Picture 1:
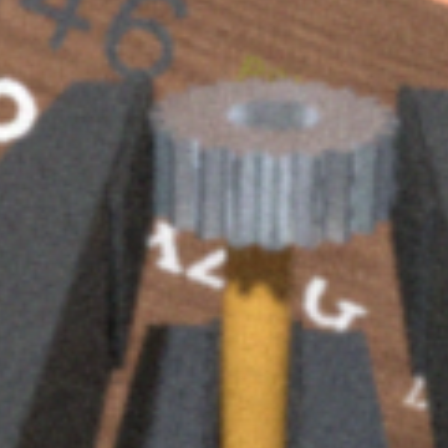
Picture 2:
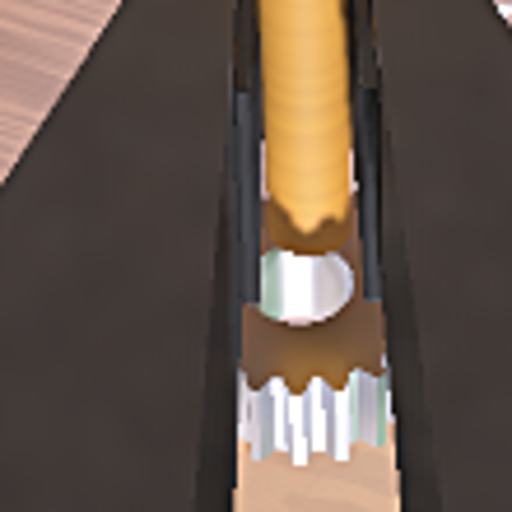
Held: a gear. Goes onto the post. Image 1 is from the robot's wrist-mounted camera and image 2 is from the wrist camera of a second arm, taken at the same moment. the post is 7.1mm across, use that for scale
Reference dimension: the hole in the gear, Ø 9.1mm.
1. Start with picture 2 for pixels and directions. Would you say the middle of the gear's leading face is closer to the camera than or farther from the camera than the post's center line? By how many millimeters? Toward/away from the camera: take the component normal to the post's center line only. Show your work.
Picture 2: leading end at [299, 282], post at [310, 226]
Picture 1: leading end at [270, 201], post at [259, 243]
Let g be the gap along the axis, d the offset away from picture 2's camera, and s the offset to the right in picture 2
s ≈ -1.0 mm
In picture 2 it looks 4.8 mm out along the axis: 0.7 g - 0.72 d = 4.8
In picture 1 it looks 4.3 mm out along the axis: 0.92 g + 0.39 d = 4.3
Solving: g = 5.3 mm, d = -1.5 mm
Final answer: 1.5 mm closer
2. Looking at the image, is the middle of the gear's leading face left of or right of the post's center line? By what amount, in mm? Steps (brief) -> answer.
Leading end at [299, 282], post at [310, 226]
Gap along the axis ≈ 5.3 mm
Pushed straight on, it lands at [298, 239]
Its miss has a component of 12.0 px left
Scale that way ≈ 11.82 px/mm
Offset = 12.0 / 11.82 = 1.0 mm
Final answer: 1.0 mm left
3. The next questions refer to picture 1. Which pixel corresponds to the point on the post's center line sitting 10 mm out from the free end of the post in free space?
[262, 151]
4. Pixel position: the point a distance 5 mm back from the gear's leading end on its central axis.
[272, 154]
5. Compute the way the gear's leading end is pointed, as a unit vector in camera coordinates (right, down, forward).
[-0.03, 0.94, 0.33]
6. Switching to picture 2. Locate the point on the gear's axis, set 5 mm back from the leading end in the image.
[301, 321]
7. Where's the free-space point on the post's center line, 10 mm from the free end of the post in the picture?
[312, 306]
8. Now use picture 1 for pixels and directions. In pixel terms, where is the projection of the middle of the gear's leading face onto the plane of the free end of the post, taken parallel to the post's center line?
[268, 249]
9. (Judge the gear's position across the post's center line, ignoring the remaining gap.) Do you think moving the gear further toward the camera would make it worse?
Yes
